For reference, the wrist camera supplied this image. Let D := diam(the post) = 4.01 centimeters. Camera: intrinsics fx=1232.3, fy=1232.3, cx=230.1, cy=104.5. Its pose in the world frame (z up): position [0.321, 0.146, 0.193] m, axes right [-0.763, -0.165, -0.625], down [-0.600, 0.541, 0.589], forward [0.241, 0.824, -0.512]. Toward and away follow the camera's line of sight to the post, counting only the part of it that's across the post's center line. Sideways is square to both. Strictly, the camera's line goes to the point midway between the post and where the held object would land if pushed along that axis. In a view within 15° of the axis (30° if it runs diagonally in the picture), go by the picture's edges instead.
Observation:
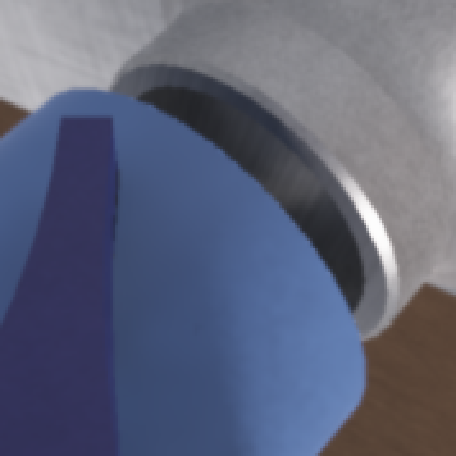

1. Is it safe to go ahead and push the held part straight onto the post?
Yes. It's lined up and straight, so slide it straight on.
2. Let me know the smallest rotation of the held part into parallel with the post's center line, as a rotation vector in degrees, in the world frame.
[0, 0, 0]
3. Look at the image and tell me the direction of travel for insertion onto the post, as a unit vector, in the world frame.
[0.00, 0.00, -1.00]
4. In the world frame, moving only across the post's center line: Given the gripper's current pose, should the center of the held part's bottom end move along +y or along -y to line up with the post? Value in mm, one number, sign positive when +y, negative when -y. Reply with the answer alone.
0
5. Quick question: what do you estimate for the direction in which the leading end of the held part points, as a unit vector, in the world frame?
[-0.01, 0.00, -1.00]
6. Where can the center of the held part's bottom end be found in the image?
(190,261)
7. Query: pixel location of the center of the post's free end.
(239,209)
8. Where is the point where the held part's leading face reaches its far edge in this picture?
(135,317)
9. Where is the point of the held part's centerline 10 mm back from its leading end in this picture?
(125,326)
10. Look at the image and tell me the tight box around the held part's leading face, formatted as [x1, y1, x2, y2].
[36, 86, 367, 421]
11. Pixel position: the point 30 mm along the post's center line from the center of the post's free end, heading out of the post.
(44,407)
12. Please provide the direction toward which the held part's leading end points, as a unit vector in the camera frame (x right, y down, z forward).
[0.63, -0.58, 0.51]
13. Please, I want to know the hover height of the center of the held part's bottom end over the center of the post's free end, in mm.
9
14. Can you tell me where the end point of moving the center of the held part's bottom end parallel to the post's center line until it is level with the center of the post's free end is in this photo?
(241,210)
